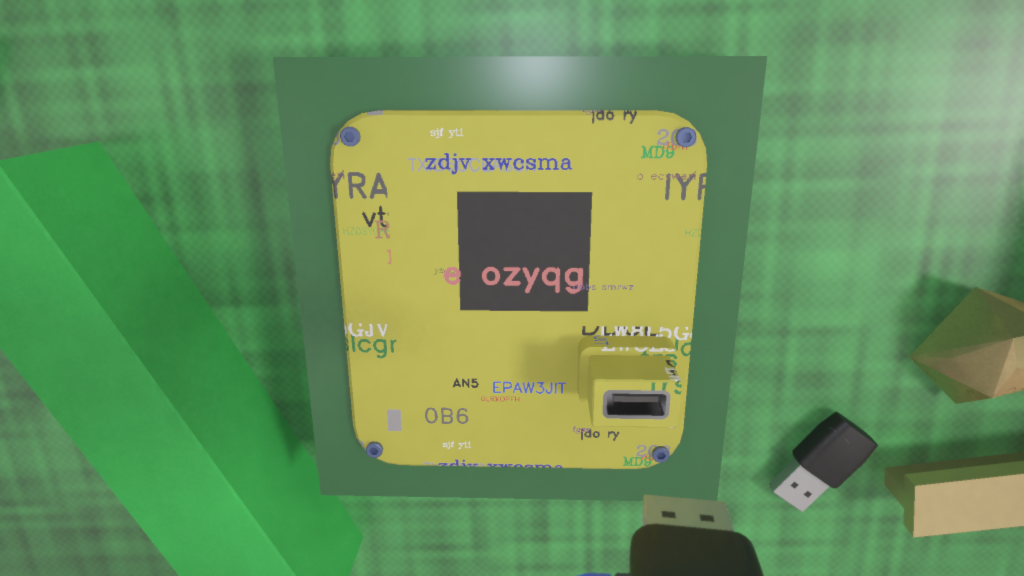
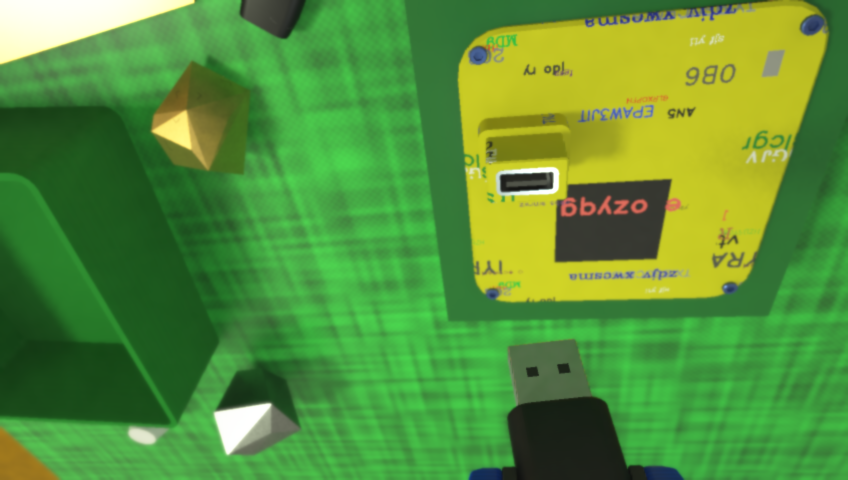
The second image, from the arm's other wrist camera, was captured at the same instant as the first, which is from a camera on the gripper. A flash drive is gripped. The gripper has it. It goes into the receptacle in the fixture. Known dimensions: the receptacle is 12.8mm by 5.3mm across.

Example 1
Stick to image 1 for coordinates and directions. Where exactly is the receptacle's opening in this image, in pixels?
(636, 404)
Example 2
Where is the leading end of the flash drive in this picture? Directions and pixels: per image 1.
(683, 511)
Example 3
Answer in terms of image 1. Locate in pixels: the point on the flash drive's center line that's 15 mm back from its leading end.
(693, 568)
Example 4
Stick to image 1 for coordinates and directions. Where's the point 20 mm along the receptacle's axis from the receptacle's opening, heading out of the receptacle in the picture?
(651, 455)
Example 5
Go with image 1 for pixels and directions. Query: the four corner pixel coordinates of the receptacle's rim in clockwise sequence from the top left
(607, 393), (666, 394), (665, 415), (606, 414)
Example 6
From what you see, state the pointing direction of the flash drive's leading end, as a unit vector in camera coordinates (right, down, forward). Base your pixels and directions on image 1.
[0.16, -0.17, 0.97]
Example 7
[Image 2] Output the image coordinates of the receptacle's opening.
(526, 181)
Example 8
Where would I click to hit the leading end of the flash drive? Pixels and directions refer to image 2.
(540, 348)
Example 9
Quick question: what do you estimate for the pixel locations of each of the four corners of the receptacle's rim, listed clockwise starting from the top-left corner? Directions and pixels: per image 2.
(499, 174), (554, 170), (554, 189), (500, 192)
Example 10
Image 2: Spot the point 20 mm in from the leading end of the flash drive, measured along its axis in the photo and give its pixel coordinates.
(567, 460)
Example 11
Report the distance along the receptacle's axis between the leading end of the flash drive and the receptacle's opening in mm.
45 mm
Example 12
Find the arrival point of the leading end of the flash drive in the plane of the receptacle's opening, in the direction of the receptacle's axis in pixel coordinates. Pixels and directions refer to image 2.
(525, 205)
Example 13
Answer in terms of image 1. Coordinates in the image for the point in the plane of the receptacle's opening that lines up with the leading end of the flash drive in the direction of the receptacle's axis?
(639, 376)
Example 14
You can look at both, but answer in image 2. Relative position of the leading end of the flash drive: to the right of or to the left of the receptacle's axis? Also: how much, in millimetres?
left, 1 mm
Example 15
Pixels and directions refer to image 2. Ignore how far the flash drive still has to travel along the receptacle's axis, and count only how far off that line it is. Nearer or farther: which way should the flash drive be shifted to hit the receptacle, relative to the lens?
Nearer
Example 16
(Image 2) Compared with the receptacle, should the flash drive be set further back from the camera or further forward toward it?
Further forward
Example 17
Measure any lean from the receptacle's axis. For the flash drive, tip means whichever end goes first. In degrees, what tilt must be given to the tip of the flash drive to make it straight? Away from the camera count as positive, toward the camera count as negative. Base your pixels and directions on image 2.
+9.1°
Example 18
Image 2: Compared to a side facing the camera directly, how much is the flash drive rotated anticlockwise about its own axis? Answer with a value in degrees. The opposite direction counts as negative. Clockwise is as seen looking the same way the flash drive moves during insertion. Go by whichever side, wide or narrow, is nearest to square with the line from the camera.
-9.2
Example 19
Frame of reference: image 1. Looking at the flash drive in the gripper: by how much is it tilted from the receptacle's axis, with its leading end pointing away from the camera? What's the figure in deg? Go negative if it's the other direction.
10.4
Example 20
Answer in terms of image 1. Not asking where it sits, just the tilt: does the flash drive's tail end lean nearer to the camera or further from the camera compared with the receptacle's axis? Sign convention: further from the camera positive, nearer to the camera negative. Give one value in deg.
-10.4
